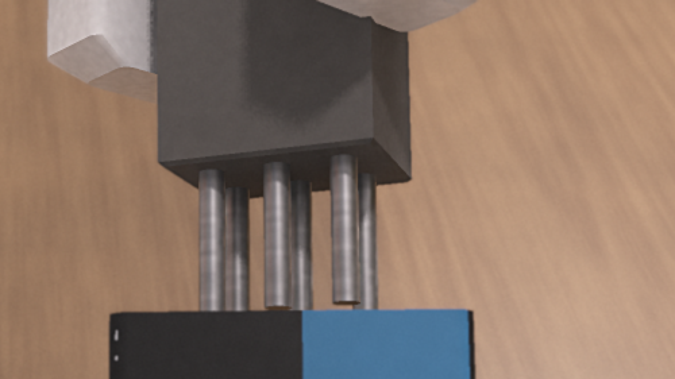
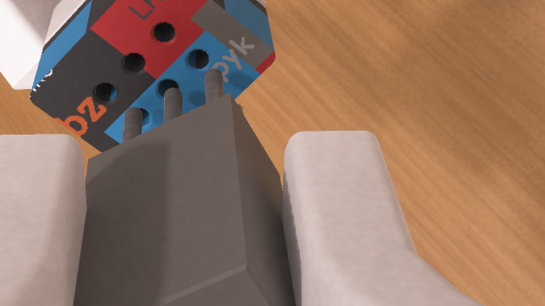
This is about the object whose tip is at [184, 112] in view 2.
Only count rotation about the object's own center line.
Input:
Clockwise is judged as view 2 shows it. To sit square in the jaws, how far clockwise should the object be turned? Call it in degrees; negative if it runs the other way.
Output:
28
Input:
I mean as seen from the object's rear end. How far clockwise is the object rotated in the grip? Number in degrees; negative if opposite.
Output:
-28
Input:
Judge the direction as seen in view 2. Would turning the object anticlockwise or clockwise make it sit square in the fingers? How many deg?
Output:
28° clockwise
